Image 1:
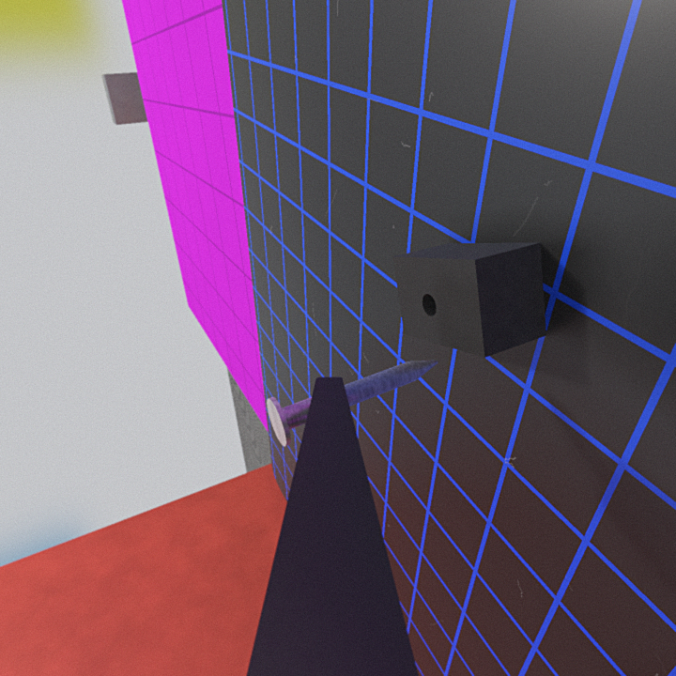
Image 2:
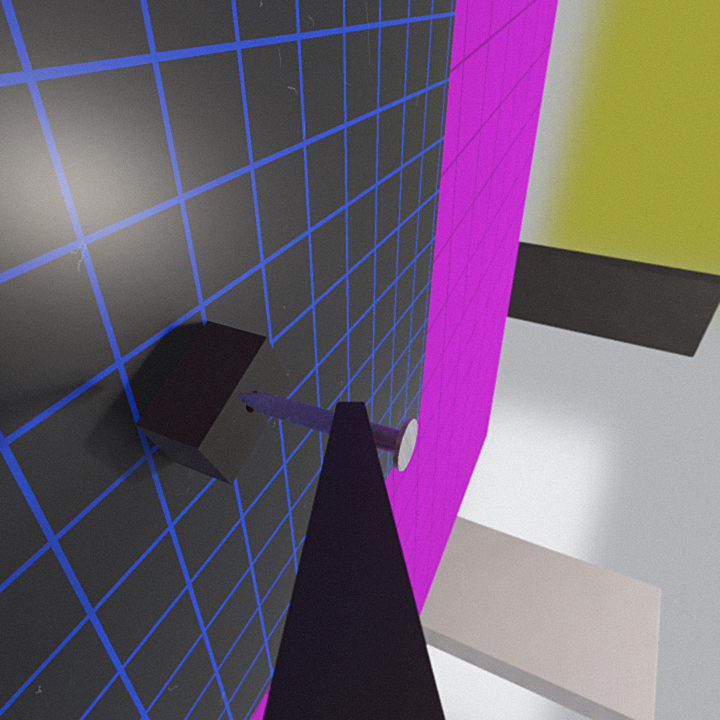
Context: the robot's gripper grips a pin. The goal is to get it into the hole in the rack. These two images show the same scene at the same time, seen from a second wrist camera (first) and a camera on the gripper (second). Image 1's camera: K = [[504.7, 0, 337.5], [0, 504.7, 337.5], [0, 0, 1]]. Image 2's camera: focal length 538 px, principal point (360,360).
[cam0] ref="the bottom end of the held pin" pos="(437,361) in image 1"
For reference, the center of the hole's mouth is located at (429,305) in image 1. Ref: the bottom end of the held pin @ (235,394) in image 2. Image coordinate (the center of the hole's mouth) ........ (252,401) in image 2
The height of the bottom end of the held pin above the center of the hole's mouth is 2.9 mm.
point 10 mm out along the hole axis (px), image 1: (392,315)
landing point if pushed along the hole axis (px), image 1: (447,357)
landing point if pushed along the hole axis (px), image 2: (224,391)
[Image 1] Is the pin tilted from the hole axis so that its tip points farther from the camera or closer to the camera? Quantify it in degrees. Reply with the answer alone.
1° closer
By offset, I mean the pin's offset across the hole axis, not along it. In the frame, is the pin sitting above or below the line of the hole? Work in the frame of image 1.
Below
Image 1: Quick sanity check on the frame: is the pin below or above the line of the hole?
Below
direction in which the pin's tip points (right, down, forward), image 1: [0.89, -0.29, 0.36]
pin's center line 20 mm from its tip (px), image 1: (359,390)
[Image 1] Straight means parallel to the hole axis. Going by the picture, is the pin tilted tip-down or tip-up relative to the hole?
tip-up
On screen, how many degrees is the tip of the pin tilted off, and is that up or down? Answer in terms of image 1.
2°, up
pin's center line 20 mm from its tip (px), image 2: (318,418)
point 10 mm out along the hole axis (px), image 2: (289,413)
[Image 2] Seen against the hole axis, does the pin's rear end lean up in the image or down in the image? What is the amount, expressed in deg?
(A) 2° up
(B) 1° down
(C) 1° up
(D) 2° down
A
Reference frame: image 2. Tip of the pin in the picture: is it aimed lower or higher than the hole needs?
lower
